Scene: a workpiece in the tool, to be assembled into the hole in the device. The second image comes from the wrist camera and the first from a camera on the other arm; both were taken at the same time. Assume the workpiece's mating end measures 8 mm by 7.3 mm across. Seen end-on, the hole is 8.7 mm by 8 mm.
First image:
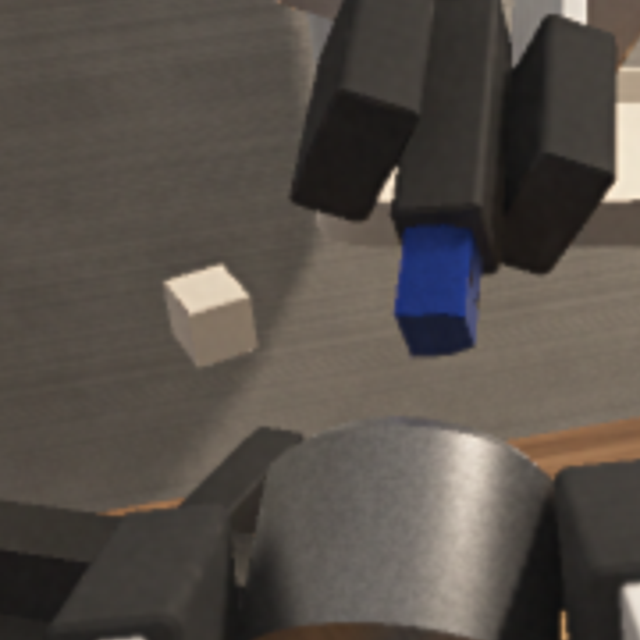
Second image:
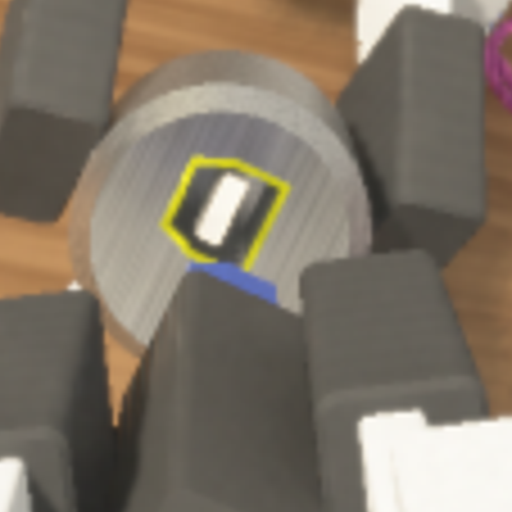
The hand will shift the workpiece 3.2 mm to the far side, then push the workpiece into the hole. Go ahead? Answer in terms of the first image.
No. That move goes the wrong way. Move the workpiece 3.2 mm to the near side. Then guide it straight in.
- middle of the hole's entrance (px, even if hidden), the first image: (422, 470)
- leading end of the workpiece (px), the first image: (435, 336)
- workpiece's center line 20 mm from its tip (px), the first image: (451, 191)
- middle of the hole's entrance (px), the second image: (222, 212)
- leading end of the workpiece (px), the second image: (215, 309)
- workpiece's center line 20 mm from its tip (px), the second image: (212, 405)
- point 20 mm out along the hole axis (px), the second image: (218, 281)
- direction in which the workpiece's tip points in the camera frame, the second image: [-0.06, -0.05, 1.00]
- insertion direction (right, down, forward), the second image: [-0.05, -0.05, 1.00]
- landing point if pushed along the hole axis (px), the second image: (218, 246)
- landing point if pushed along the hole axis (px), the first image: (418, 486)
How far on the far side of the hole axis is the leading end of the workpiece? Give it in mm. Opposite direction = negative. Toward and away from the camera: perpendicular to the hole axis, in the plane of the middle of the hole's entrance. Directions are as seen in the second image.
3.2
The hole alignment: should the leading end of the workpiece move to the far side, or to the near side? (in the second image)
near side
